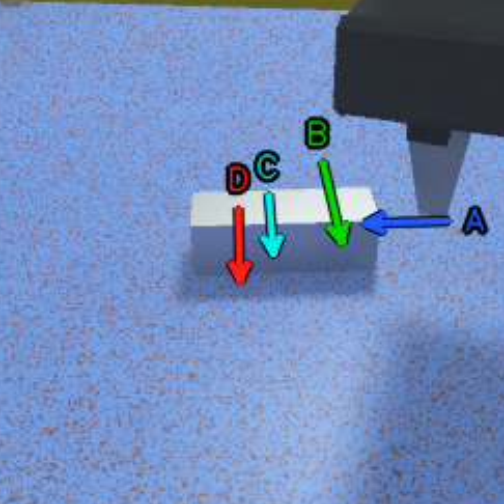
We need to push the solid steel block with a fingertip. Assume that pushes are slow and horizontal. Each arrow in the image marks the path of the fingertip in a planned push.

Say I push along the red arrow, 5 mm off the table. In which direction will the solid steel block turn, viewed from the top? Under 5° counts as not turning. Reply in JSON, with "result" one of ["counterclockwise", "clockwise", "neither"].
{"result": "counterclockwise"}
